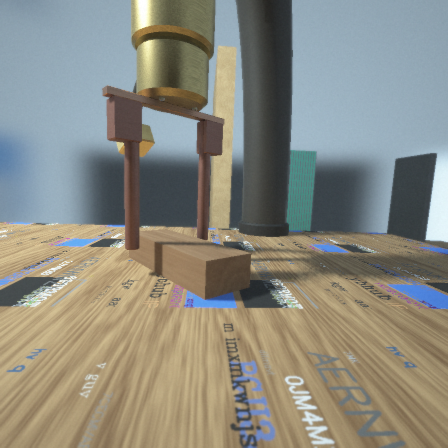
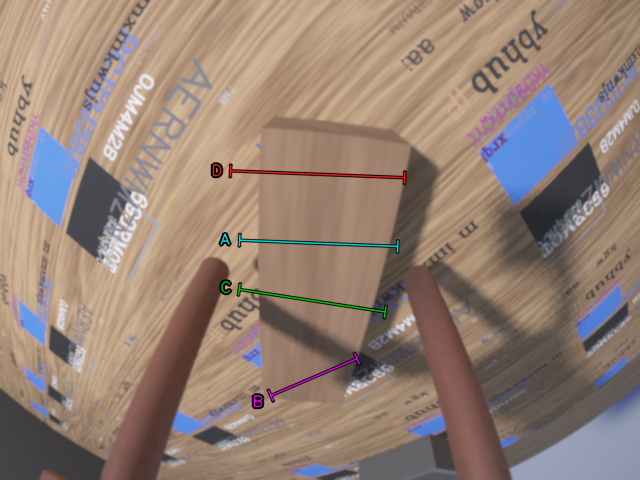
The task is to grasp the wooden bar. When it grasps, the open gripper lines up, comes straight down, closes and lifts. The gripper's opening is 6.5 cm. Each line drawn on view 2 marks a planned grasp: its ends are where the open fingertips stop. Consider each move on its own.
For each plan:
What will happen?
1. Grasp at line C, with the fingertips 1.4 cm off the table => It slips out as the fingers close.
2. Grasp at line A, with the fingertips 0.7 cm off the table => It's held firmly, and lifts cleanly.
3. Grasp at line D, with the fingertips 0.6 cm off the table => It's held firmly, and lifts cleanly.
